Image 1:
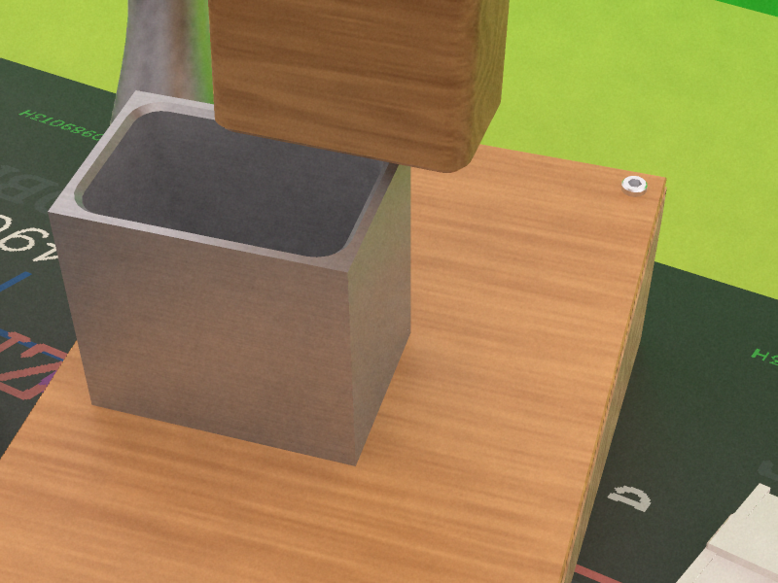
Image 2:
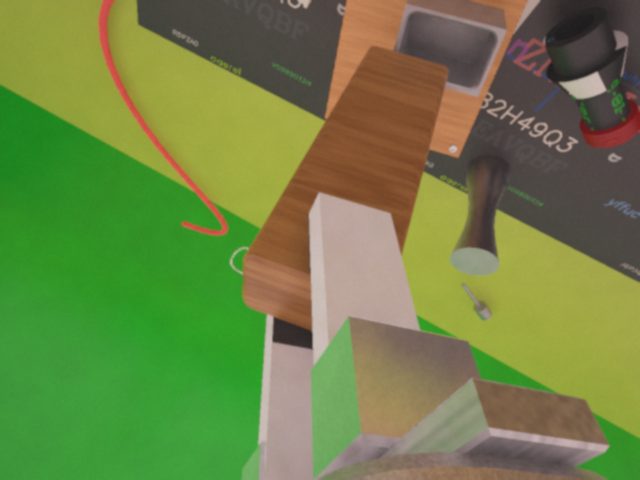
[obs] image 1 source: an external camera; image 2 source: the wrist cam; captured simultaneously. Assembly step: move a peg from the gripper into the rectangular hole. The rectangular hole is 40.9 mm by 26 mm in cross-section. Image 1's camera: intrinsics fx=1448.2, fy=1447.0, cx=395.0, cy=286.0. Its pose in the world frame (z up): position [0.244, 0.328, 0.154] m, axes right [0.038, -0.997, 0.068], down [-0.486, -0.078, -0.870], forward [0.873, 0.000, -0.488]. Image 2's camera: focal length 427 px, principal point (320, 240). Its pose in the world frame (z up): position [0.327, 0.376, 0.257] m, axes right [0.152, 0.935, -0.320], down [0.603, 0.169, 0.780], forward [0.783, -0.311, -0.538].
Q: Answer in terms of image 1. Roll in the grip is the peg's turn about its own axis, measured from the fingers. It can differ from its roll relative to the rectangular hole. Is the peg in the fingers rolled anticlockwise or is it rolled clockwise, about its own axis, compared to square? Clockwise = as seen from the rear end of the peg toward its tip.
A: Anticlockwise
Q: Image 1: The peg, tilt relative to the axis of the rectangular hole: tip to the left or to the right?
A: Left
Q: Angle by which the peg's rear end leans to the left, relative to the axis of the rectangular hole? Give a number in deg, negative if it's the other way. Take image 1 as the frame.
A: -3
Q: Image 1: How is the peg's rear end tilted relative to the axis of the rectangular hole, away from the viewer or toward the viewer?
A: Away
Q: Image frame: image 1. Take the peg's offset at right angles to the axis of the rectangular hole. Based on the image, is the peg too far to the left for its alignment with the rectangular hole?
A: No
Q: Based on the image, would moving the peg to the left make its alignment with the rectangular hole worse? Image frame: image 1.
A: No
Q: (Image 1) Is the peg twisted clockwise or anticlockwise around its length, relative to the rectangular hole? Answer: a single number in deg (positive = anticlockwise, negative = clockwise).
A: -1
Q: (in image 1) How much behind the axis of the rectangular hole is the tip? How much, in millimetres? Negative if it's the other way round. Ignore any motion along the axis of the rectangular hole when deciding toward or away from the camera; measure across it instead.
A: 10
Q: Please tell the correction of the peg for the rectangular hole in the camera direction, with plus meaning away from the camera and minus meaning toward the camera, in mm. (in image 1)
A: -10 mm
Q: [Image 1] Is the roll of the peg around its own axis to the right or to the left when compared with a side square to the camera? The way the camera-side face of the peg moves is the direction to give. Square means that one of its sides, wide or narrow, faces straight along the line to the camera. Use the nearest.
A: Left
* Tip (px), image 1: (359, 114)
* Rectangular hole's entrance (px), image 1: (234, 174)
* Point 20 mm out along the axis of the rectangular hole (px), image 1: (221, 63)
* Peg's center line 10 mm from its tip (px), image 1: (360, 56)
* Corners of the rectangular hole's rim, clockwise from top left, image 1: (143, 101), (390, 146), (336, 257), (70, 204)
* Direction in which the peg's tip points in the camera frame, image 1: [-0.03, 0.79, 0.61]
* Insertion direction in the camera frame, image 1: [0.01, 0.72, 0.69]
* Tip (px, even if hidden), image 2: (402, 79)
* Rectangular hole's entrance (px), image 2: (443, 52)
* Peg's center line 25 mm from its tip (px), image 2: (392, 103)
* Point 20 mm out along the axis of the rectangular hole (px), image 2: (440, 65)
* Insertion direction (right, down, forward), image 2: [0.29, -0.61, 0.74]
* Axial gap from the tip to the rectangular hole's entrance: 3 mm
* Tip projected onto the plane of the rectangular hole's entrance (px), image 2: (403, 77)
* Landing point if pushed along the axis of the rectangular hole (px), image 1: (360, 127)
